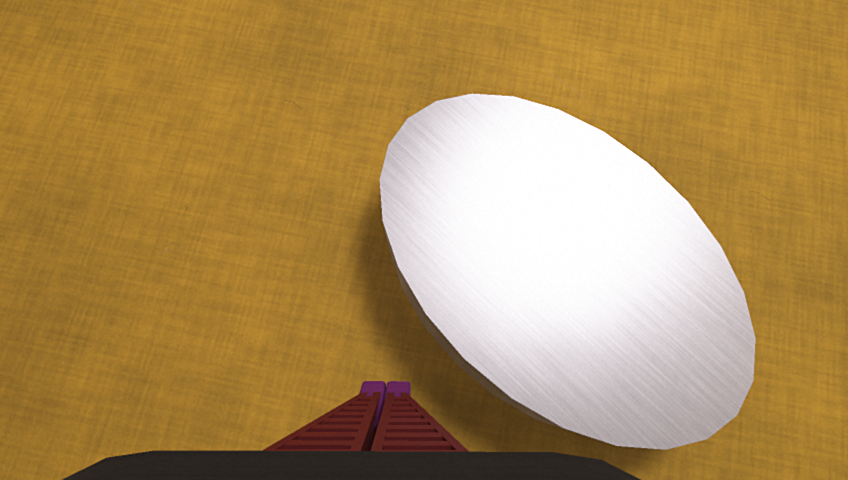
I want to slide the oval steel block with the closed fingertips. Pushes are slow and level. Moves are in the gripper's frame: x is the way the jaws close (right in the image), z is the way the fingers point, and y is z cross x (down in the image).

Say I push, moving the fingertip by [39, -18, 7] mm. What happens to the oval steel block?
It slides, and turns counterclockwise by about 10° (seen from above).

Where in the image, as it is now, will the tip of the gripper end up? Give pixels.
[510, 346]

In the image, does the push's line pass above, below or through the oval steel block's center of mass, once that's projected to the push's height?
Below it

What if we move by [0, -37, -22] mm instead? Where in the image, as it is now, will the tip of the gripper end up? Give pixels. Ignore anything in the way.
[381, 304]

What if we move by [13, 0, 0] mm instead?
[427, 410]
